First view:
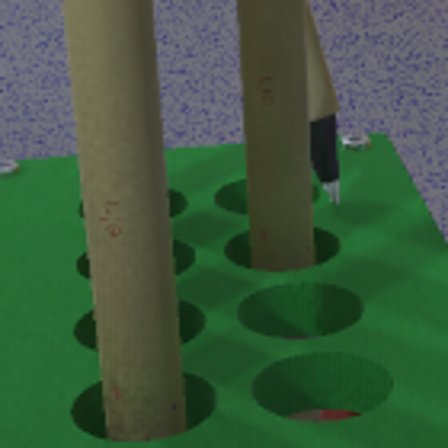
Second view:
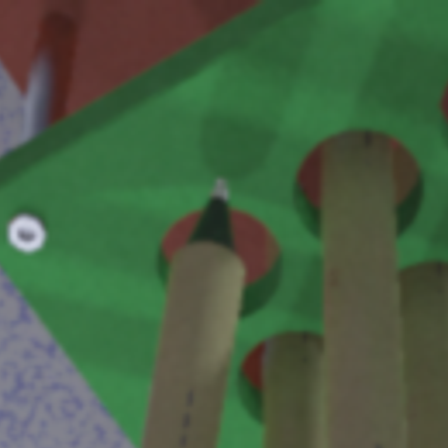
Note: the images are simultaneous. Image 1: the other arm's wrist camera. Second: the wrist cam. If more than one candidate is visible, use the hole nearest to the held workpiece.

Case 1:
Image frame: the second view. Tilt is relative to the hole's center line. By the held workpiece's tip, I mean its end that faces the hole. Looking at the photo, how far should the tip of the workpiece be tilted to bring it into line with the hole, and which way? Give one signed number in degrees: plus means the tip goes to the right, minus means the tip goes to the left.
-5.1°

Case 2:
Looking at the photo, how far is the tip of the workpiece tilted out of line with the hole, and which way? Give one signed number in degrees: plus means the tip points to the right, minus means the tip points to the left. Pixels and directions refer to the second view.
5.1°

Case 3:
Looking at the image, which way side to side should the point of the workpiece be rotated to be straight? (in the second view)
Left

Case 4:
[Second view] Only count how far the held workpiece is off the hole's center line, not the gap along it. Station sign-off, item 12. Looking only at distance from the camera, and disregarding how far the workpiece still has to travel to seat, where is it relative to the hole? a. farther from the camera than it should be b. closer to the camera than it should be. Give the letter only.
b

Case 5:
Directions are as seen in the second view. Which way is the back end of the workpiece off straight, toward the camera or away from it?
Away from the camera, by 19.0°.

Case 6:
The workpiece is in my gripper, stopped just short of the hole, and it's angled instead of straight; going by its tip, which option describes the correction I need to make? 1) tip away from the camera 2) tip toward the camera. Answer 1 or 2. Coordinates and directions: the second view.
1
